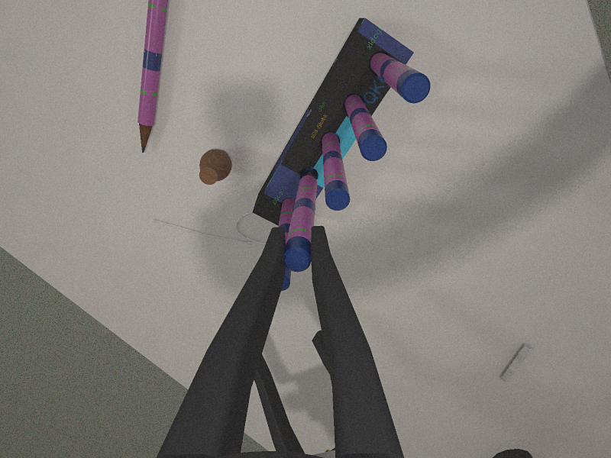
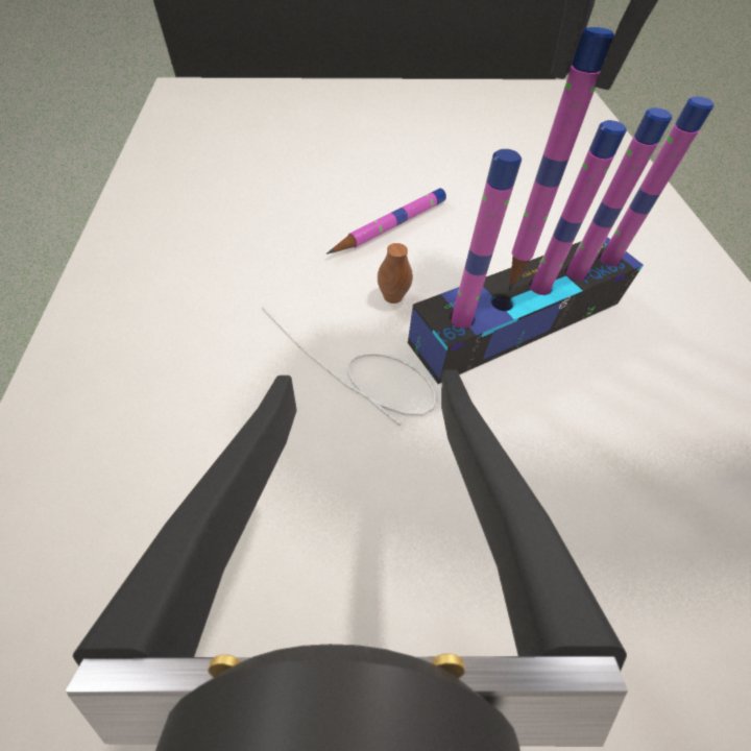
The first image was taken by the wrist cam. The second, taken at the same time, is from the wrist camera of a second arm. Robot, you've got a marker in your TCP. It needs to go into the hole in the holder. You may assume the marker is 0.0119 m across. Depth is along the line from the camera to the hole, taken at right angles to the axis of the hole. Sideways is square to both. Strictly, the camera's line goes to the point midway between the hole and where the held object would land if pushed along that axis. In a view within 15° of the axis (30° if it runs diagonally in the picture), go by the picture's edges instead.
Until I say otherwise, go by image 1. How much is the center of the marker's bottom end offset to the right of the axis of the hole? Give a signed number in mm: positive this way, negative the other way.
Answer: 1
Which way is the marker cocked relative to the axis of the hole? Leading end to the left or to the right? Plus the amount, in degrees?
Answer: 2 deg right
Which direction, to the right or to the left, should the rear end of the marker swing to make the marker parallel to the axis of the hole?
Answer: right
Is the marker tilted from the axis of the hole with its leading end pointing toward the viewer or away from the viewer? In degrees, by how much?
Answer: 4 deg away
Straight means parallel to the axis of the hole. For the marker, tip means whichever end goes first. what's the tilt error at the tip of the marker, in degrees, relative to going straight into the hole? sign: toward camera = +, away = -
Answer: -4°
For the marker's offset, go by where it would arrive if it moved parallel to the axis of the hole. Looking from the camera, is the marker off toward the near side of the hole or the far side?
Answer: Near side
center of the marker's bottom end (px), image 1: (309, 172)
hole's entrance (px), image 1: (309, 175)
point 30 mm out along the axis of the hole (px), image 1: (308, 192)
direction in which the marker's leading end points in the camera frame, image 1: [0.05, -0.43, 0.90]
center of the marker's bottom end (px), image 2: (509, 290)
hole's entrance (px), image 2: (502, 302)
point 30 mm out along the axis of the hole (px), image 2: (517, 262)
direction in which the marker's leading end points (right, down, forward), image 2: [-0.04, 0.64, 0.77]
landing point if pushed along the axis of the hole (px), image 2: (507, 297)
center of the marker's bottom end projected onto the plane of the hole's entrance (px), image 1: (309, 169)
